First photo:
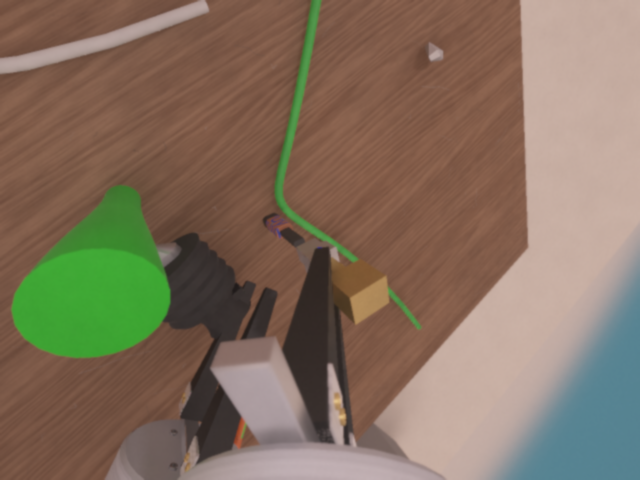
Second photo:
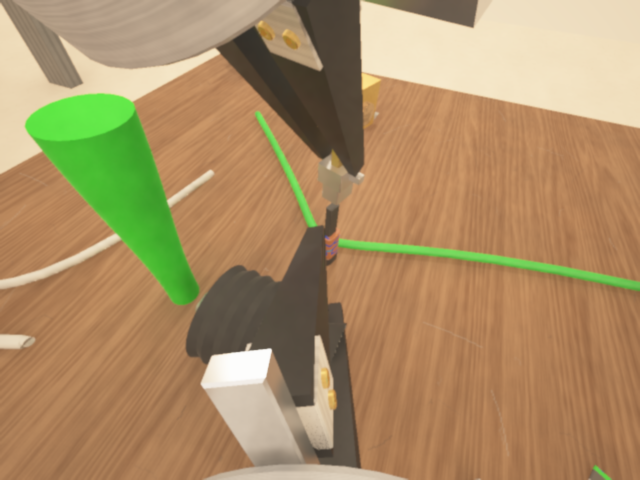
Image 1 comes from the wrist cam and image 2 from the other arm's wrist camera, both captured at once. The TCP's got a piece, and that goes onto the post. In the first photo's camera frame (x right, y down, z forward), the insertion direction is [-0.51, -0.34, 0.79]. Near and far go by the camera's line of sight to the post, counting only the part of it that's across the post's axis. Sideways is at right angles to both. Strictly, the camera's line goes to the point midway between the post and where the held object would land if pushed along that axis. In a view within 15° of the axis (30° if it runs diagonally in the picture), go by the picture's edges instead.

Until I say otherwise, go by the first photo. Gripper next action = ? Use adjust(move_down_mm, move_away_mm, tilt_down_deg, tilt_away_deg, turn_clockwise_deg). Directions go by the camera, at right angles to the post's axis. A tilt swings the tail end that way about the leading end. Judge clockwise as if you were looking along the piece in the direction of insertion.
adjust(-0.1, -1.7, 0, 0, 0)
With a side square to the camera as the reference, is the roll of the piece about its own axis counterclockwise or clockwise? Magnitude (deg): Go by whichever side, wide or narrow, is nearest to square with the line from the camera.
30° clockwise
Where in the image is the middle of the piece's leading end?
(307, 249)
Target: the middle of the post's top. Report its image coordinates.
(299, 243)
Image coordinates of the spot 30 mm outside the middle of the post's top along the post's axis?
(321, 260)
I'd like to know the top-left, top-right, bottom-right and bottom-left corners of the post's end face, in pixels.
(293, 242), (304, 237), (305, 243), (295, 248)
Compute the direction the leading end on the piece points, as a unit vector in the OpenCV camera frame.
[-0.51, -0.34, 0.79]
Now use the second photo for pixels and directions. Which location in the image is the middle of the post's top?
(332, 206)
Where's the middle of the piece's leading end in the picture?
(336, 195)
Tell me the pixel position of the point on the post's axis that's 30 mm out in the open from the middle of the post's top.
(337, 166)
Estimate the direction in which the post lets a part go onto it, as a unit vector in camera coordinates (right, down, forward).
[-0.04, 0.65, 0.76]
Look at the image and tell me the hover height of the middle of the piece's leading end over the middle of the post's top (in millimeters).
9.5
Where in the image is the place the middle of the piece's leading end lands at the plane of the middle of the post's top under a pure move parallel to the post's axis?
(335, 206)
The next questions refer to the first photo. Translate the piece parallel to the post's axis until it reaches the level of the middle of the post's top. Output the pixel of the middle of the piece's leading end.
(301, 244)
